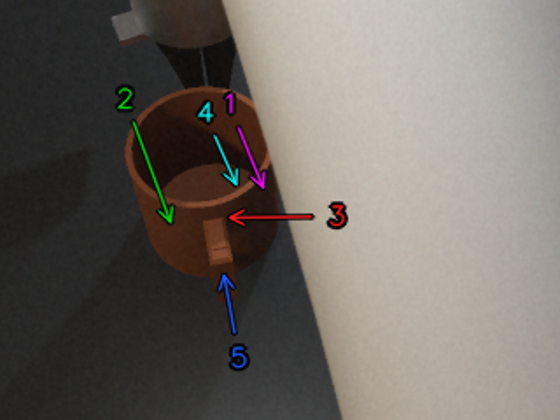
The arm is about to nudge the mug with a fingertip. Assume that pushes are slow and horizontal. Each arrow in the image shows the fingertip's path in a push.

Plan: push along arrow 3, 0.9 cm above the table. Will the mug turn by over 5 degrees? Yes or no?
No
